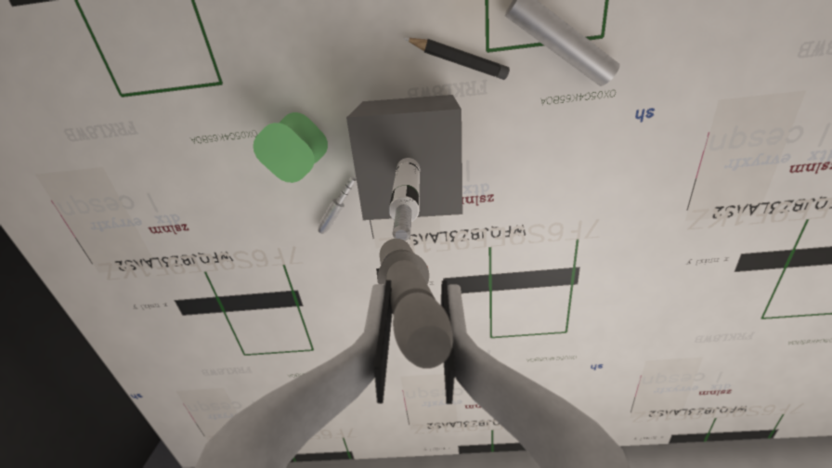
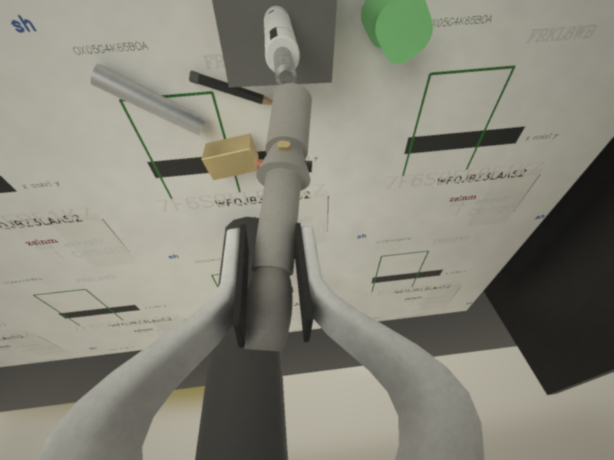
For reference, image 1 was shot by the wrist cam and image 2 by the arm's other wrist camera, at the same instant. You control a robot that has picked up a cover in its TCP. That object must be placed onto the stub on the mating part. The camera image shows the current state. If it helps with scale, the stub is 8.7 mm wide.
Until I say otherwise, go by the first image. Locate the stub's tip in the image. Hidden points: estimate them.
(401, 235)
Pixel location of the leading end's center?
(395, 254)
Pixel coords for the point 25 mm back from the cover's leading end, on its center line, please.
(401, 269)
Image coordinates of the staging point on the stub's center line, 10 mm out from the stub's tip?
(400, 246)
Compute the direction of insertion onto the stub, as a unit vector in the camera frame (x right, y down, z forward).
[0.01, -0.48, 0.88]
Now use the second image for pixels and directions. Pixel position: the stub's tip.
(286, 77)
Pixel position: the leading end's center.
(292, 99)
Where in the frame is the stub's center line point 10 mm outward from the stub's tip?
(287, 87)
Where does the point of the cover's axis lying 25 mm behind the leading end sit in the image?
(286, 154)
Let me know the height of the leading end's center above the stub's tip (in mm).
18.8
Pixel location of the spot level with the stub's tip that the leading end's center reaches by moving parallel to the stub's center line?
(289, 80)
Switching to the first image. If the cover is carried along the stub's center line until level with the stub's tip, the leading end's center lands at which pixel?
(398, 233)
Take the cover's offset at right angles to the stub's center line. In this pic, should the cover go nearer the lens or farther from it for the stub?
Farther
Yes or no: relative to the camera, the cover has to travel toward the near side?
No
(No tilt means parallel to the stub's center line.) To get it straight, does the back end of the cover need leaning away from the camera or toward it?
Away from the camera
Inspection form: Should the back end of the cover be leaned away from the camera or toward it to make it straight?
The back end should be leaned 20° away from the camera.
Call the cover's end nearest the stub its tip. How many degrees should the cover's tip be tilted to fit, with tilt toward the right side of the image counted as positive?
6°
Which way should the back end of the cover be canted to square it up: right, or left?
It should be canted left.
